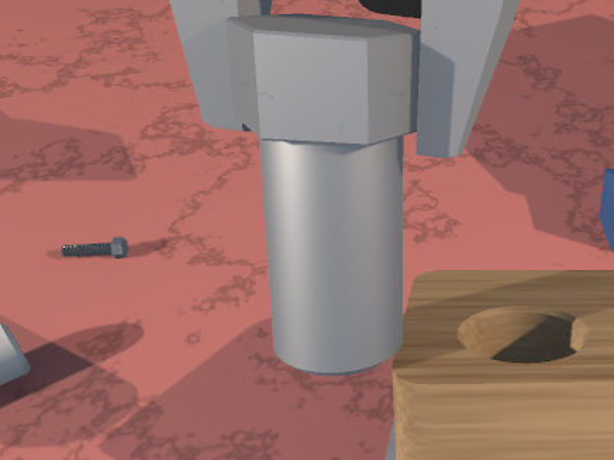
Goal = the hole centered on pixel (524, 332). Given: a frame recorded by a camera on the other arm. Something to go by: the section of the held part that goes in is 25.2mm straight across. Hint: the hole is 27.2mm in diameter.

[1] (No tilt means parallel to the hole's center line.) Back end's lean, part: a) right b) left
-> a
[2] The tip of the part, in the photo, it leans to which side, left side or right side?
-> left
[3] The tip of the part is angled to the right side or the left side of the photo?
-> It is angled to the left side.
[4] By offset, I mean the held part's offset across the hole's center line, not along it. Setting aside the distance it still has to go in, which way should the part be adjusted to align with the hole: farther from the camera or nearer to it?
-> Farther
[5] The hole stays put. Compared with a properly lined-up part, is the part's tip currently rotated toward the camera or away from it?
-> The tip is rotated 3° away from the camera.
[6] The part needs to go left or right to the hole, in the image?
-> Right
